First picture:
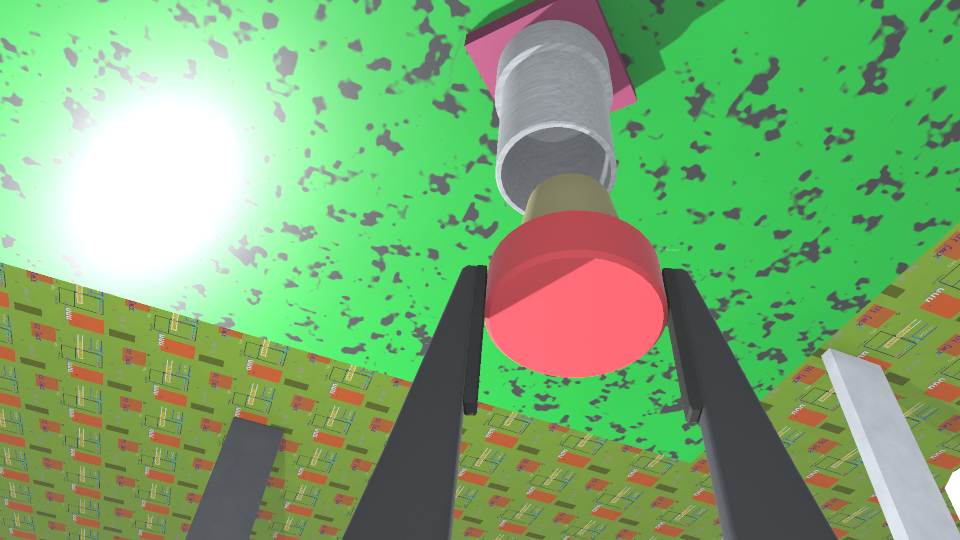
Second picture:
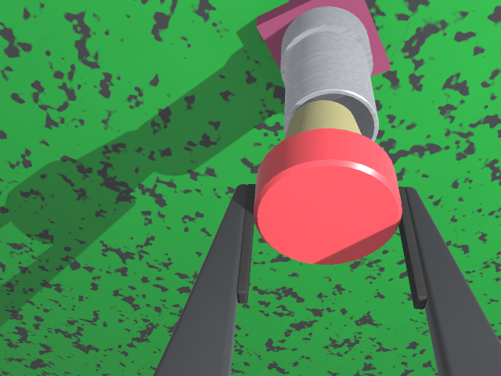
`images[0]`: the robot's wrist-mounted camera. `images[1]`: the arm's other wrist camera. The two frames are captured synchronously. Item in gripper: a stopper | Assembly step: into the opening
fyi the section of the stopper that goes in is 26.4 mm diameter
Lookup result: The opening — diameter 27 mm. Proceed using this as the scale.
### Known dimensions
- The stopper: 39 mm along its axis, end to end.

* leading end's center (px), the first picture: (569, 208)
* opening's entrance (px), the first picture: (555, 175)
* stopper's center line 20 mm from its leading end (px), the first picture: (572, 262)
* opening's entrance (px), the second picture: (331, 130)
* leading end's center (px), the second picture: (321, 128)
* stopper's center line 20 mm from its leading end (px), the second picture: (324, 171)
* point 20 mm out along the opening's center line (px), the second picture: (334, 170)
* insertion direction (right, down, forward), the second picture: [0.06, -0.67, 0.74]
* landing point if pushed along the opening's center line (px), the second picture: (321, 116)
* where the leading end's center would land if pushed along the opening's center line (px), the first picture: (568, 192)
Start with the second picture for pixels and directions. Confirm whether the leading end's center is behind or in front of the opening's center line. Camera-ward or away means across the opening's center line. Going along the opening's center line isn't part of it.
in front
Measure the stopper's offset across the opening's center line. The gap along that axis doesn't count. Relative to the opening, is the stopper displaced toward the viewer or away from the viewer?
Toward the viewer
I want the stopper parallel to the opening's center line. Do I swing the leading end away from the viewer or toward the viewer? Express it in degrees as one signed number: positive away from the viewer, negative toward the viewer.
0
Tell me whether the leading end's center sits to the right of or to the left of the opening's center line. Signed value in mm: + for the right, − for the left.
-3
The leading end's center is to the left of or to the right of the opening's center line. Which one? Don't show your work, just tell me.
left
